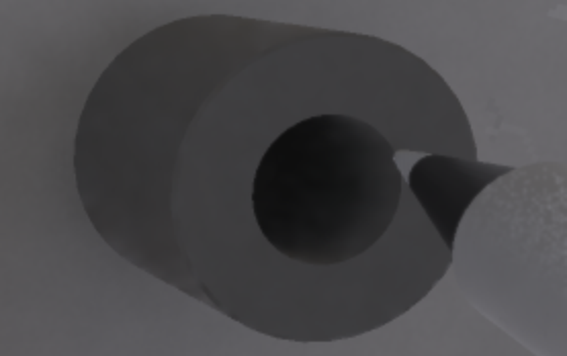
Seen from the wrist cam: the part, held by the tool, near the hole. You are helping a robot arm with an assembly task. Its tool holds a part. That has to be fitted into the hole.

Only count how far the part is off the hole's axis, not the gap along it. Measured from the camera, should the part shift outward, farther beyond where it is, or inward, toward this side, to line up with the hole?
Inward
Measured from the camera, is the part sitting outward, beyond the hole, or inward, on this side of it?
Outward
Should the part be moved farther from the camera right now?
No
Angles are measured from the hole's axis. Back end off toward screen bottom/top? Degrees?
Toward screen bottom, 7°
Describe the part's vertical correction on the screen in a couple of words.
Move it down
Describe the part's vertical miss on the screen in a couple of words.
Too far up
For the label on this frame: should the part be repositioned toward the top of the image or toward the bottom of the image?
Bottom
